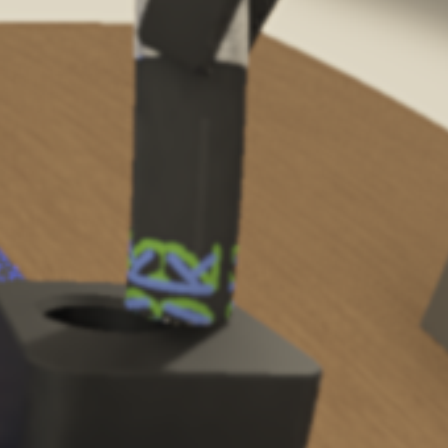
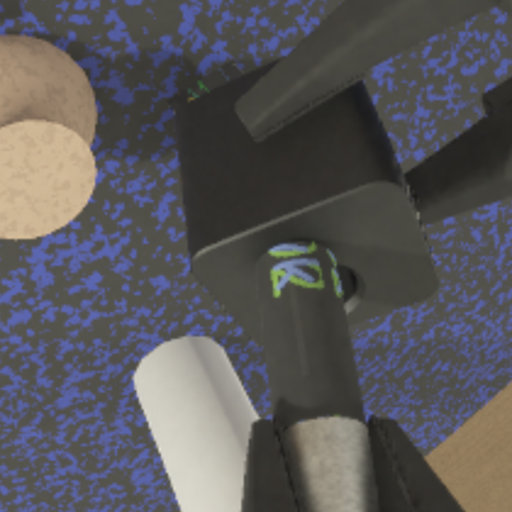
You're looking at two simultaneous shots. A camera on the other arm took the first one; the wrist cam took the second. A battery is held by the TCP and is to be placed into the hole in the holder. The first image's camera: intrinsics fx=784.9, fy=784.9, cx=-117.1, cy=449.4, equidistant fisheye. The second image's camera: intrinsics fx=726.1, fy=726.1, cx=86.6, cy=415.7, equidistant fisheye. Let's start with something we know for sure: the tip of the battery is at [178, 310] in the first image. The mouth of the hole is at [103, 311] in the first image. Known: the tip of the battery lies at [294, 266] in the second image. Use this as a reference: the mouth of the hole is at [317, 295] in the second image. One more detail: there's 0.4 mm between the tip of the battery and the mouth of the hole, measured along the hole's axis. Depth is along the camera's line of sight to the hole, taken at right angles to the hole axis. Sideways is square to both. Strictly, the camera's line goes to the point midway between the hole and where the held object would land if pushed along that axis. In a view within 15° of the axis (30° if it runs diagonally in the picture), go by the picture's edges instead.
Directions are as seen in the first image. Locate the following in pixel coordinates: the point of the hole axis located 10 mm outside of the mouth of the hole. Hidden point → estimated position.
[109, 234]

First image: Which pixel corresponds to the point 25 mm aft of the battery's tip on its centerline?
[189, 119]

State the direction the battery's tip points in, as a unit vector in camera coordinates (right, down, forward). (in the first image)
[0.02, 0.91, 0.41]

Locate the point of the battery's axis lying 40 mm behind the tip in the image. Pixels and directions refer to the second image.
[327, 485]

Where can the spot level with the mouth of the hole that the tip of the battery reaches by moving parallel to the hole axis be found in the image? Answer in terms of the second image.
[294, 264]

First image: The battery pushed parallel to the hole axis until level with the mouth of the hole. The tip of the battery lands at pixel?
[178, 313]

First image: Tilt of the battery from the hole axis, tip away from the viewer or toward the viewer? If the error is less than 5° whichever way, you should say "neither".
neither

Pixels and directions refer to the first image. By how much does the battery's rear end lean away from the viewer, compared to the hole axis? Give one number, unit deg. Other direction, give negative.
1

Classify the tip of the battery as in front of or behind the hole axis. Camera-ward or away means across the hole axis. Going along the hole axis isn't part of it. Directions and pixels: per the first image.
Behind

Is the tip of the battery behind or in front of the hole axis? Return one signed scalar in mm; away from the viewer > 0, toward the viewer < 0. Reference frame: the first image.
4

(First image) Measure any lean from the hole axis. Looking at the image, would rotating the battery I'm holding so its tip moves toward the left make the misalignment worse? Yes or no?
No

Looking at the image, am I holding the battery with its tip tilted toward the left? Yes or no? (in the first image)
No

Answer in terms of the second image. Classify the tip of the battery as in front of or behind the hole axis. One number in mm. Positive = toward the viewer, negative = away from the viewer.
10

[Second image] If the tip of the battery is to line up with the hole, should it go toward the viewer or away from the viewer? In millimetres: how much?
Away, 10 mm
